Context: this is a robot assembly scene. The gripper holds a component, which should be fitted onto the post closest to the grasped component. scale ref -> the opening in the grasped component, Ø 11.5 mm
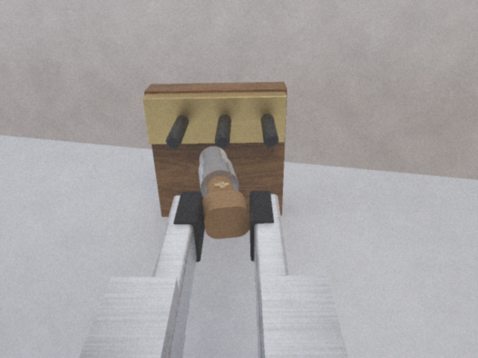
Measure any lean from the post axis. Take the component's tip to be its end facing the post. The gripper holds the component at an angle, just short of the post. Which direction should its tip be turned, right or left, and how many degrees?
Right, 8 degrees
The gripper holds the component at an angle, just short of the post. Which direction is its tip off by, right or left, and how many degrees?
Left, 8 degrees
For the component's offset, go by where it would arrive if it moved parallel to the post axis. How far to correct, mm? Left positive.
-4.2 mm
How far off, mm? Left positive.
4.2 mm
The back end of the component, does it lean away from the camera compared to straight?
No
